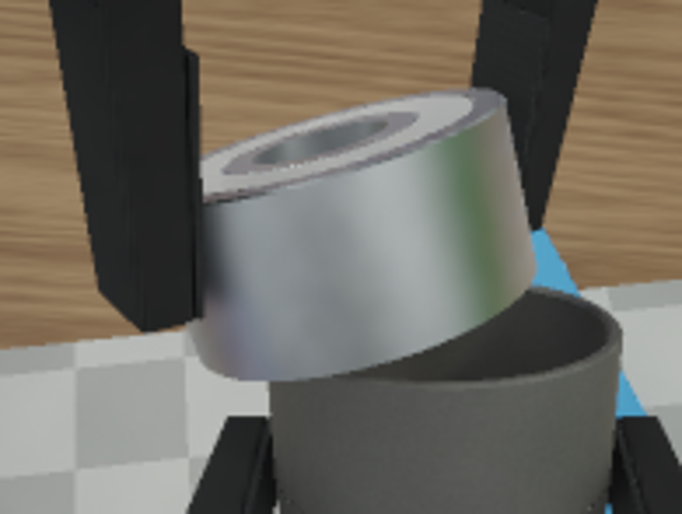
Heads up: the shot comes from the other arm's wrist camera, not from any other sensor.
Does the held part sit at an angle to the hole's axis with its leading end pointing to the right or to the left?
Right

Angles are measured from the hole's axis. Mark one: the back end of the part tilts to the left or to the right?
left

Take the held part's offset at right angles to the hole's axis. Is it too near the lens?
Yes

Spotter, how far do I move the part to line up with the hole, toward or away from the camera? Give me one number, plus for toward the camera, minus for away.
-8 mm

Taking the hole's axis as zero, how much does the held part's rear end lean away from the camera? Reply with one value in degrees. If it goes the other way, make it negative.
-2

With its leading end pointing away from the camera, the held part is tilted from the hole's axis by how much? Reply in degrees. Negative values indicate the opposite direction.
2

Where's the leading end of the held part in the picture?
(365, 302)

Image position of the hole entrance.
(443, 321)

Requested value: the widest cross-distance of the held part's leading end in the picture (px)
347 px

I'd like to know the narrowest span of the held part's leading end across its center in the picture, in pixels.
109 px

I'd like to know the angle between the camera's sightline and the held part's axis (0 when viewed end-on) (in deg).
72°

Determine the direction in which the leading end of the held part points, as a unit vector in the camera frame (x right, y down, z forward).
[0.24, 0.84, 0.48]

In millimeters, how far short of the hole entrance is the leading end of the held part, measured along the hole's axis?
5 mm

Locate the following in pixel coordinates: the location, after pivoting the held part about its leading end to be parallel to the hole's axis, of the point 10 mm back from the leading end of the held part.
(363, 215)

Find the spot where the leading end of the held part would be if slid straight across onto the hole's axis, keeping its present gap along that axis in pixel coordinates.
(443, 283)

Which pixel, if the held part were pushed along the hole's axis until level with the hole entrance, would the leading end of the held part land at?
(367, 343)
